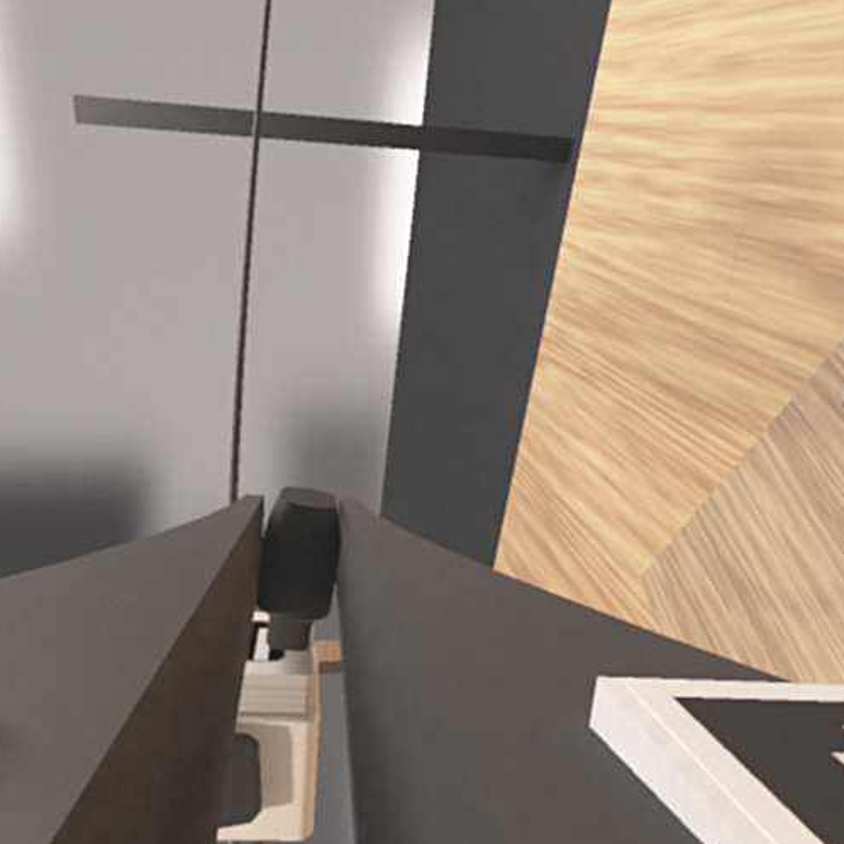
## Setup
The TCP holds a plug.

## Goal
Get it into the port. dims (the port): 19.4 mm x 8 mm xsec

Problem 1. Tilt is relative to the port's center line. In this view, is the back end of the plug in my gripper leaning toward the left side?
No
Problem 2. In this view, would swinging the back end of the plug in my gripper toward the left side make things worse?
No
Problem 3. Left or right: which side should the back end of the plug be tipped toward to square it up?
Left
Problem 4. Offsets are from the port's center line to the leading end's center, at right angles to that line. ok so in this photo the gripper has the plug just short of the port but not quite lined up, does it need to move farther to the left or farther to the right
farther to the left
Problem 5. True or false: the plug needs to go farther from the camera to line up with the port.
True
